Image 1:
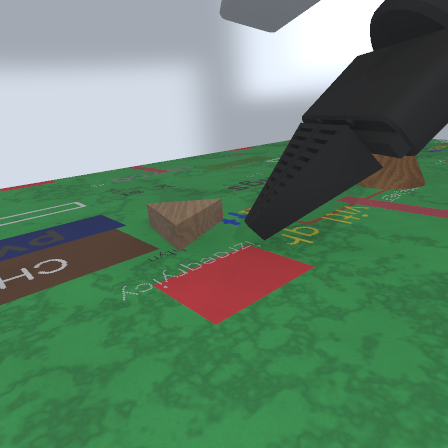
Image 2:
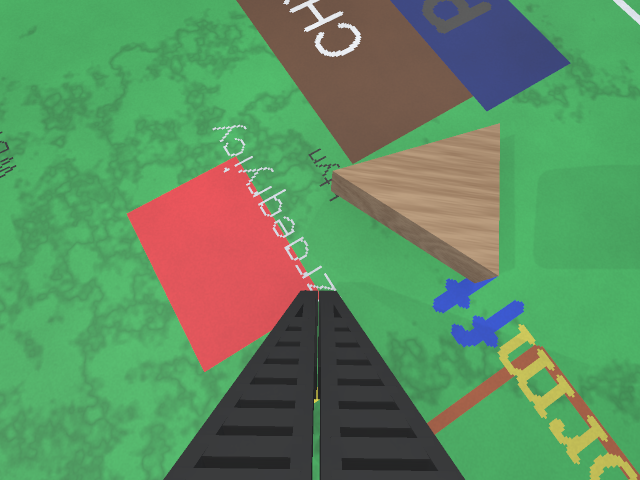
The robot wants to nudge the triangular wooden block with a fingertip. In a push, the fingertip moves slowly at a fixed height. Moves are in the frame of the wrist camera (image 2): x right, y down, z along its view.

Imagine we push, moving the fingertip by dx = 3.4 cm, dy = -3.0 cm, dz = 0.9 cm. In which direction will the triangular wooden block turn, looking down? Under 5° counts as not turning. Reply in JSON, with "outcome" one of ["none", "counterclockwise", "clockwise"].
{"outcome": "none"}
